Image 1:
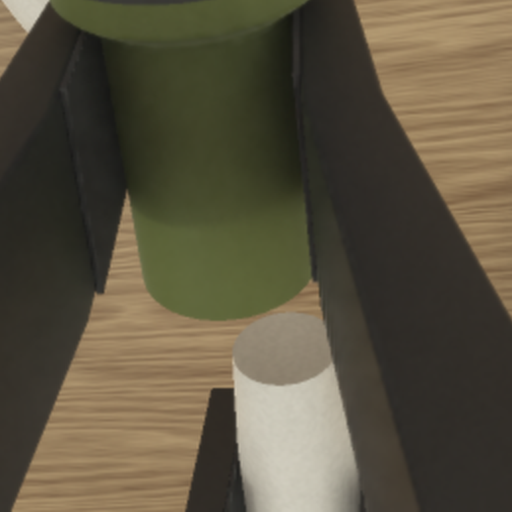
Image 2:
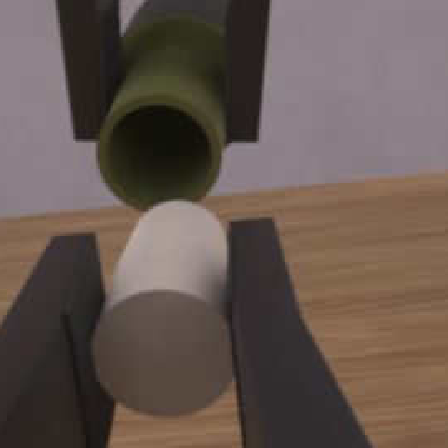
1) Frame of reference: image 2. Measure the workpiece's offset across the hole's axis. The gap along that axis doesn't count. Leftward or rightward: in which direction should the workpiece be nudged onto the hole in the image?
Leftward
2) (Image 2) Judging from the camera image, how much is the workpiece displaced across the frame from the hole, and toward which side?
6 mm toward the right
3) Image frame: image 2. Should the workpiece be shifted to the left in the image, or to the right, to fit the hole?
It should be shifted to the left.
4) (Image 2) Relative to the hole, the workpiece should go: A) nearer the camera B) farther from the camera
A
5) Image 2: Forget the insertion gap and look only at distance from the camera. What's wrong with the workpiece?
Too far from the camera.
